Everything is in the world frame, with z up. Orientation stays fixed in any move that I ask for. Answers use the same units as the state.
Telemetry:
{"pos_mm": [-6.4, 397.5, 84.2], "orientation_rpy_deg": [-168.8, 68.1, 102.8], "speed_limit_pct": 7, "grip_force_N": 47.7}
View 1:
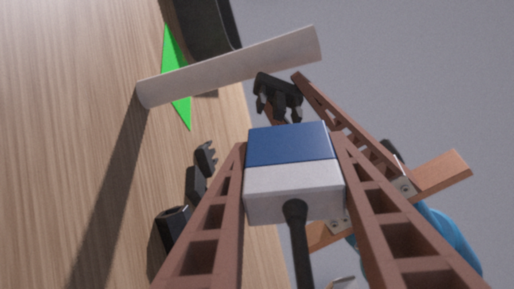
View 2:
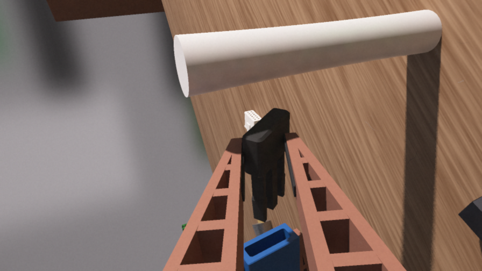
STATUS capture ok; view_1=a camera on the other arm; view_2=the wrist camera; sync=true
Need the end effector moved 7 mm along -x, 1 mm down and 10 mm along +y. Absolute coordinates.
[-13.4, 407.5, 83.2]
